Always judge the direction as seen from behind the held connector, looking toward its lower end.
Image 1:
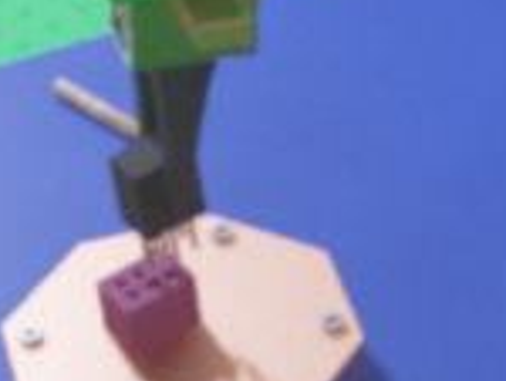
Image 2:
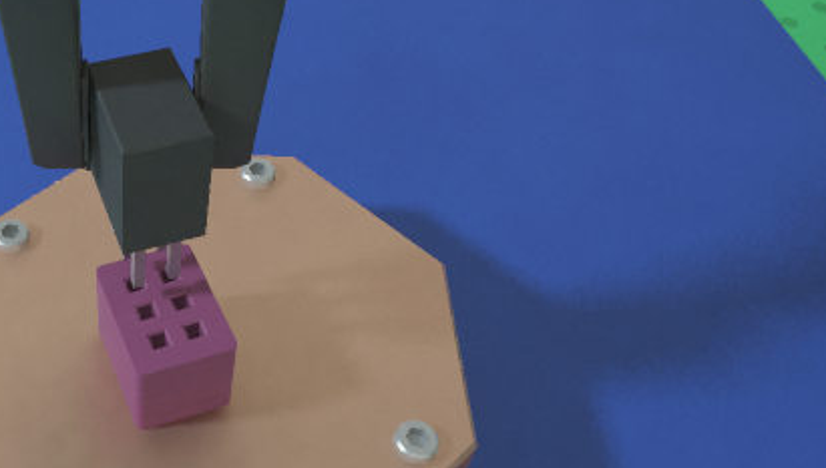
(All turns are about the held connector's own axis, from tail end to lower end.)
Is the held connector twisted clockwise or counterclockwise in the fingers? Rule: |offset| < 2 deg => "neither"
Counterclockwise
